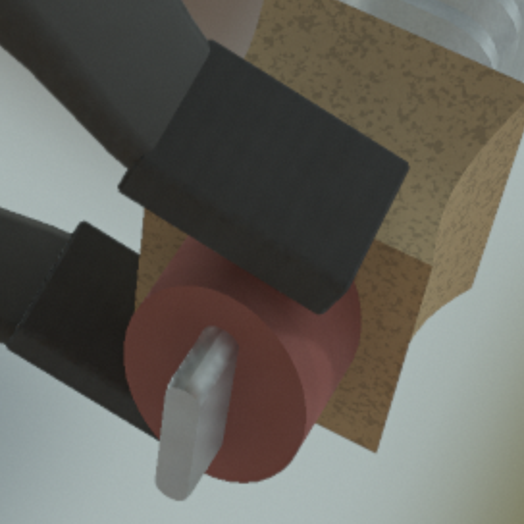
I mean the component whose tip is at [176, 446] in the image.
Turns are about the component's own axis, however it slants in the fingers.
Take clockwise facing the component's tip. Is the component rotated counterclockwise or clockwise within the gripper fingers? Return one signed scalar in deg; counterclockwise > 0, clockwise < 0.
18

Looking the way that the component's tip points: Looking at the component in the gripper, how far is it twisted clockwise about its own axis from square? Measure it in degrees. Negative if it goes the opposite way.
18
